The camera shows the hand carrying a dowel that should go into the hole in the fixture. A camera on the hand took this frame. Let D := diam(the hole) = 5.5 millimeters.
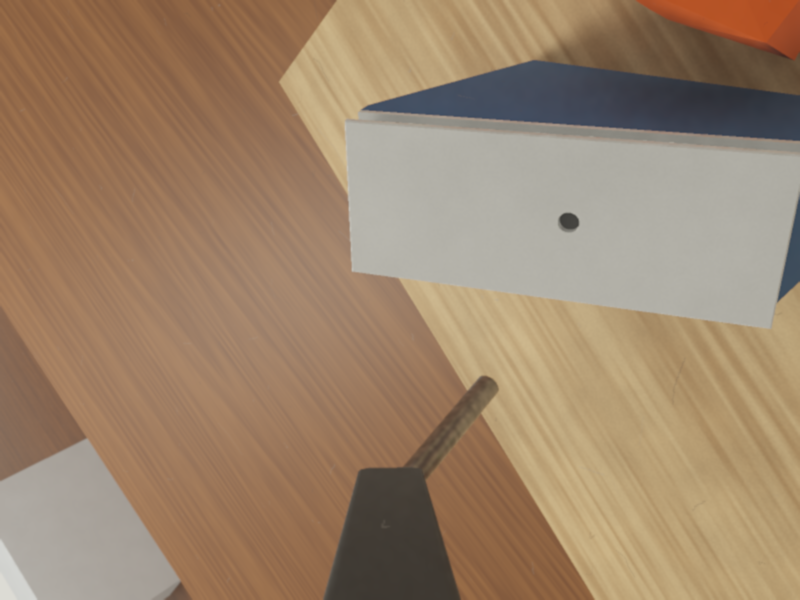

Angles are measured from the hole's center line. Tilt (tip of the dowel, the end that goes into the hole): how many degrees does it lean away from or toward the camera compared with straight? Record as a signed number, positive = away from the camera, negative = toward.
-17°
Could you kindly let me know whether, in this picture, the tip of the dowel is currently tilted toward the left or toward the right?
The tip is tilted toward the right.
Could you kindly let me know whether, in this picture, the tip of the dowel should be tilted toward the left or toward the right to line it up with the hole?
The tip should be tilted toward the left.
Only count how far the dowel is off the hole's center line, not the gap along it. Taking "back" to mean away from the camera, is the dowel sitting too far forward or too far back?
too far back
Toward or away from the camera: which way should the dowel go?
Toward the camera
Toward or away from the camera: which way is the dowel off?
Away from the camera
